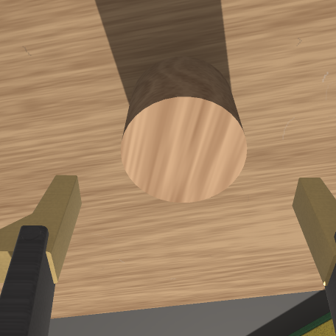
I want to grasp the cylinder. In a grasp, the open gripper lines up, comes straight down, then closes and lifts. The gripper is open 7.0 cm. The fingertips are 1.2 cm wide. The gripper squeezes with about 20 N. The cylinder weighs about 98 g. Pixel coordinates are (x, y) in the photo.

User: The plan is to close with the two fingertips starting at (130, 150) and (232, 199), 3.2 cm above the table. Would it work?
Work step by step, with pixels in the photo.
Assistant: Way in: a finger hits the cylinder at (131, 164).
Answer: No
